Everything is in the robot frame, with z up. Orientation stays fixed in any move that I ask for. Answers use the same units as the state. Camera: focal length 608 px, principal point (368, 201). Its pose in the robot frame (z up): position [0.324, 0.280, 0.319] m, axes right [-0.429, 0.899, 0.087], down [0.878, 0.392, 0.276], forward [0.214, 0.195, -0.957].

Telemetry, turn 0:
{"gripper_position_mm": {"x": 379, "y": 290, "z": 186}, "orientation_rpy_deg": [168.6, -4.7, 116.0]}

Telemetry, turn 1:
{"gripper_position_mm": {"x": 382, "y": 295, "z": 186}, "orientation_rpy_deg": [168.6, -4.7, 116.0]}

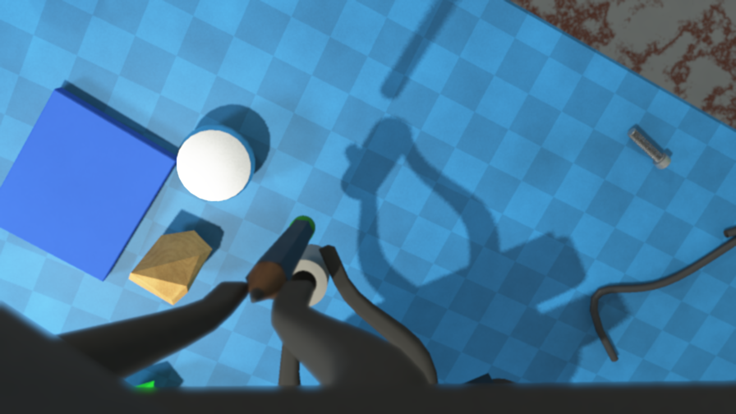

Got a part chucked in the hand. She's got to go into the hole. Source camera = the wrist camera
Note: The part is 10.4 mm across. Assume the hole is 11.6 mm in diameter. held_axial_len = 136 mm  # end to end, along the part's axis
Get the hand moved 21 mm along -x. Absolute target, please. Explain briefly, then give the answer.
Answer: Now at {"x": 382, "y": 295, "z": 186}
Move by {"x": -21, "y": 0, "z": 0}
x: 382 - 21 = 361
y: 295 + 0 = 295
z: 186 + 0 = 186
So: {"x": 361, "y": 295, "z": 186}

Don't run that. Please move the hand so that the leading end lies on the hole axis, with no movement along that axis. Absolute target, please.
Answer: {"x": 404, "y": 305, "z": 191}
